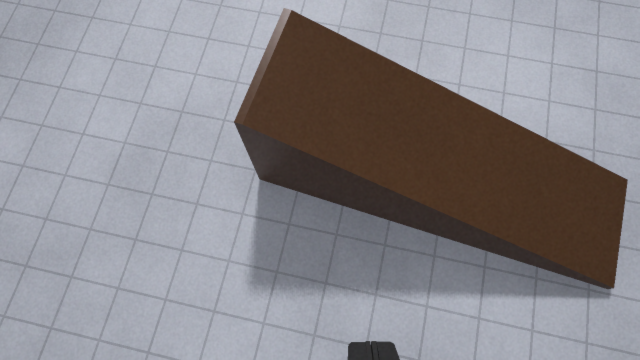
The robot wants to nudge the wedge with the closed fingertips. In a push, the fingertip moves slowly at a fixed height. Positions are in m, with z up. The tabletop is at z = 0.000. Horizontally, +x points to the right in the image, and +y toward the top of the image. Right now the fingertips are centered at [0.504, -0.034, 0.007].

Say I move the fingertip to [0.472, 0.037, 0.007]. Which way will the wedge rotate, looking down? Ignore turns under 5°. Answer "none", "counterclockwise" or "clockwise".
clockwise

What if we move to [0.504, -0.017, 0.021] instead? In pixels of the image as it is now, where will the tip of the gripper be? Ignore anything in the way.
[372, 272]
